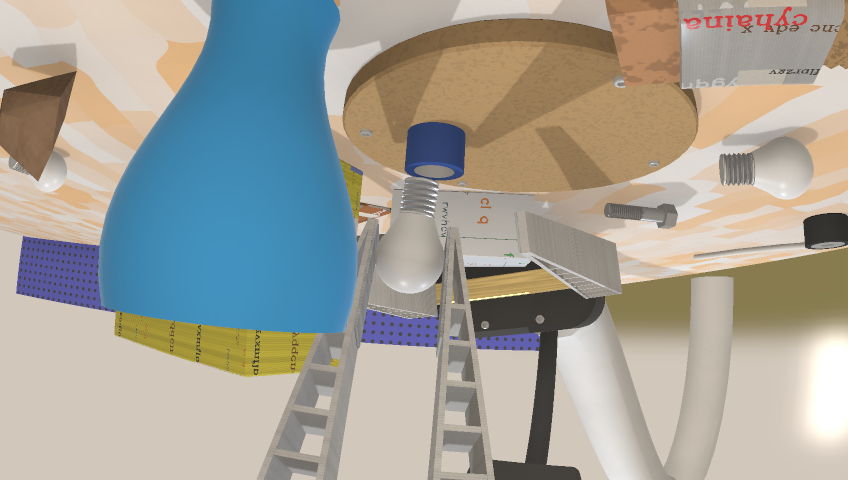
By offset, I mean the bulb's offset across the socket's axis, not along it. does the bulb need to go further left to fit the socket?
no
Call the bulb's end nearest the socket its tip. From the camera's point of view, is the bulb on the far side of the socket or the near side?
The far side
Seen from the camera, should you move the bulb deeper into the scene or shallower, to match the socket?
Shallower
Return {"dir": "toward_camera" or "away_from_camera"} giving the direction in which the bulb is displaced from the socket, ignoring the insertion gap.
{"dir": "away_from_camera"}
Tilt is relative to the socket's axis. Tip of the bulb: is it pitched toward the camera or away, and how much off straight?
Toward, 4°
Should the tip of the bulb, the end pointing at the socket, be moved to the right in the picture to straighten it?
No
